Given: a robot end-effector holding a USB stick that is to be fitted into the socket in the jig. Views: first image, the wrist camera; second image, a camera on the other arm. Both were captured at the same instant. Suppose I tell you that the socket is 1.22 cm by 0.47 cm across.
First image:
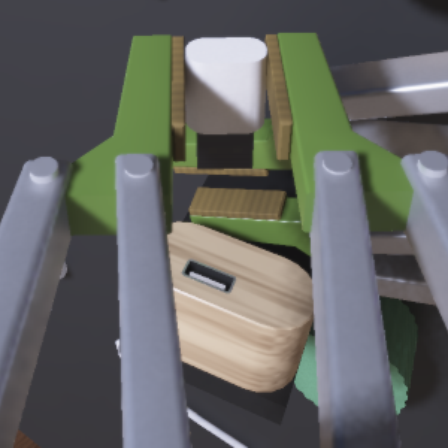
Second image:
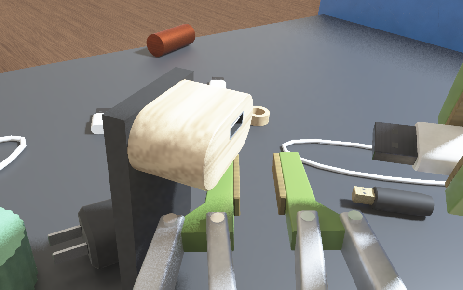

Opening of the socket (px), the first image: [209, 276]
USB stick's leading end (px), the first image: [224, 162]
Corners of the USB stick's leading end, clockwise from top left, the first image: [196, 155], [251, 154], [252, 169], [197, 170]
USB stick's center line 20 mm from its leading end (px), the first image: [225, 91]
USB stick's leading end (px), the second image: [373, 140]
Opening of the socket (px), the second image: [236, 125]
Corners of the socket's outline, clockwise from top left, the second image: [243, 112], [242, 123], [229, 138], [231, 126]
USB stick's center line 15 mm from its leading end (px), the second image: [425, 146]
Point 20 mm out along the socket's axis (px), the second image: [292, 139]
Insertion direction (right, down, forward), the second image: [-0.93, -0.25, 0.27]
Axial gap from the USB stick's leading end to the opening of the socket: 45 mm
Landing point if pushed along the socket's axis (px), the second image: [238, 108]
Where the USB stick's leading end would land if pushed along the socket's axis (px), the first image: [199, 295]

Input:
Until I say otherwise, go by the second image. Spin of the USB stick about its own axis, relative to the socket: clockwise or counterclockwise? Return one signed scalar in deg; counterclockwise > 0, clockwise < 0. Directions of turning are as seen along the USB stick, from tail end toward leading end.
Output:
22.4

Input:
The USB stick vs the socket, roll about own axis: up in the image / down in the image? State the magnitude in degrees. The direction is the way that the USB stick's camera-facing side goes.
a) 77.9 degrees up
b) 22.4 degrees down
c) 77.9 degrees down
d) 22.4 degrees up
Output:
b

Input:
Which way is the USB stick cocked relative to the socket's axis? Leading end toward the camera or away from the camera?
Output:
Toward

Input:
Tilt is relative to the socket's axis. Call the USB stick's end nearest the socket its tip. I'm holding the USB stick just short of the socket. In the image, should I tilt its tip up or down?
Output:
Up

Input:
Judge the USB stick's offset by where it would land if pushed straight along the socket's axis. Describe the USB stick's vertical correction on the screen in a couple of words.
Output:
Move it down

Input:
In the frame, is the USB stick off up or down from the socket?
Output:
up

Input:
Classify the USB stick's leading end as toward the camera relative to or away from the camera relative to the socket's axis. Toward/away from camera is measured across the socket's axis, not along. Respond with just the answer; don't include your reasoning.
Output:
Toward
